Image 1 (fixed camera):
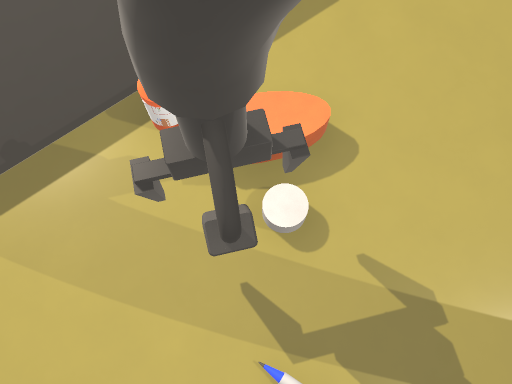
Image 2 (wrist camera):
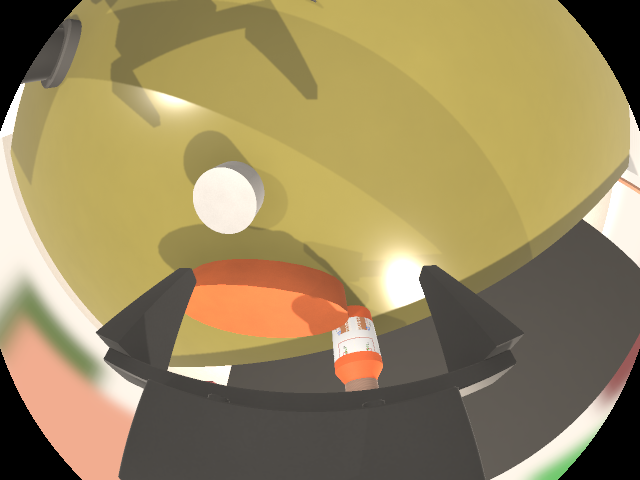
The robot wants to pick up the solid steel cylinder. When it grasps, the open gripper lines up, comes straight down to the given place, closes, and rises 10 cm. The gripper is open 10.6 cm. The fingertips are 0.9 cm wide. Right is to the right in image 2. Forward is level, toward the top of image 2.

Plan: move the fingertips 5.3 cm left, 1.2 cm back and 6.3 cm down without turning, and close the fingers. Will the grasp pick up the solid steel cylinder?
No

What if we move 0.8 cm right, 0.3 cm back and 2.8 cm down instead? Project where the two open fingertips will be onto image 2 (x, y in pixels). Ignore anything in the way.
(228, 248) and (412, 245)

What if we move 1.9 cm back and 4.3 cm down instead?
(230, 256) and (387, 254)

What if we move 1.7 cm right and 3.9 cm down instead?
(248, 233) and (419, 231)

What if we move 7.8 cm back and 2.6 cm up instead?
(228, 388) and (393, 388)

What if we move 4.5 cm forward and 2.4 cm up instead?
(123, 207) and (488, 198)

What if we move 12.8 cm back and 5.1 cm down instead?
(261, 337) and (363, 336)

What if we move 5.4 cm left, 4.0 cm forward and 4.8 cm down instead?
(151, 178) and (304, 159)

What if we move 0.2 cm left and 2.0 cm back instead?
(203, 303) and (405, 303)
